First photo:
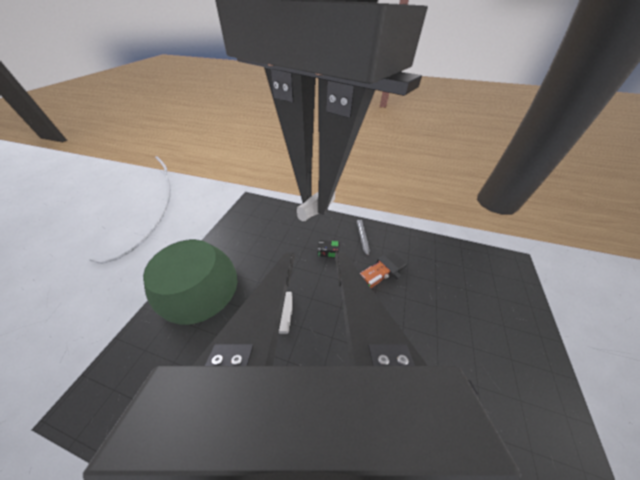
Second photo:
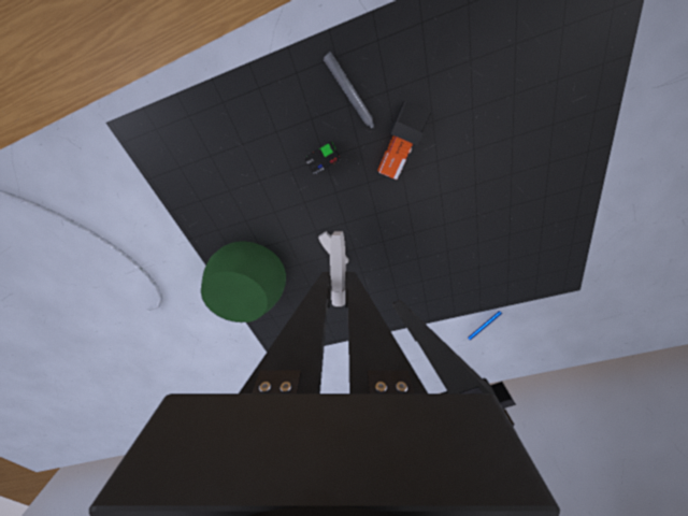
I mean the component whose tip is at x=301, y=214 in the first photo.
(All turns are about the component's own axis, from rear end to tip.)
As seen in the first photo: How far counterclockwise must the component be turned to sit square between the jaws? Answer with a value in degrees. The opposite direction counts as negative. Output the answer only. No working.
-9.0
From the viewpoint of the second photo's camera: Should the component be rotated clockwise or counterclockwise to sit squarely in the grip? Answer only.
Counterclockwise
